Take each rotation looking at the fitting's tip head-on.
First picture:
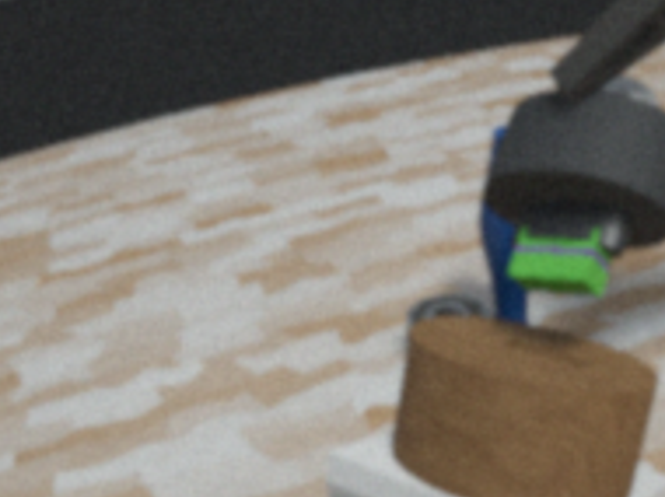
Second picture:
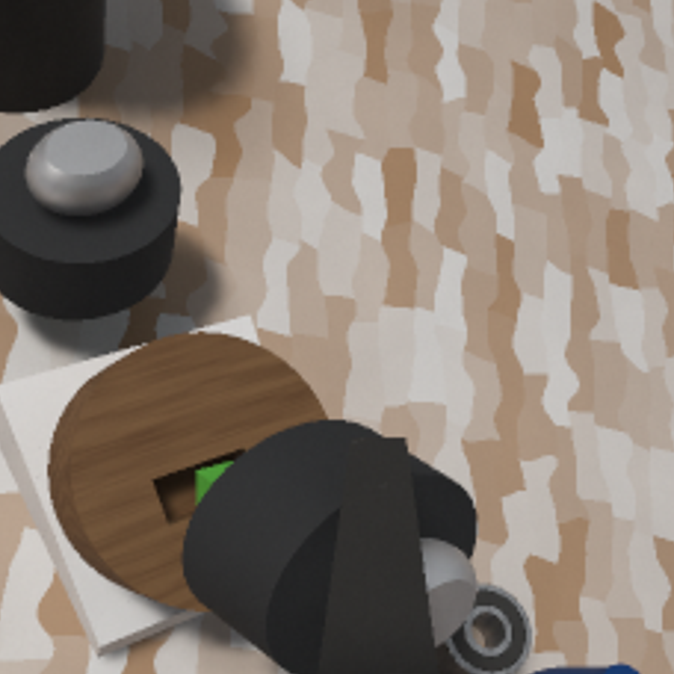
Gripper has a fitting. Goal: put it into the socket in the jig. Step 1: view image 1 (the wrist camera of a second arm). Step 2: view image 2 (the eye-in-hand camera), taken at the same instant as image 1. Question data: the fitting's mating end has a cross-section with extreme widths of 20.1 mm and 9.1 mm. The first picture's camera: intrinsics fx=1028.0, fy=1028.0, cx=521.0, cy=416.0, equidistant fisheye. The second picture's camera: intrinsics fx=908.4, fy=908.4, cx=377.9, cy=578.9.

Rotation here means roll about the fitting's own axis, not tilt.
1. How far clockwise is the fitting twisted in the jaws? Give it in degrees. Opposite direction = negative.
-8
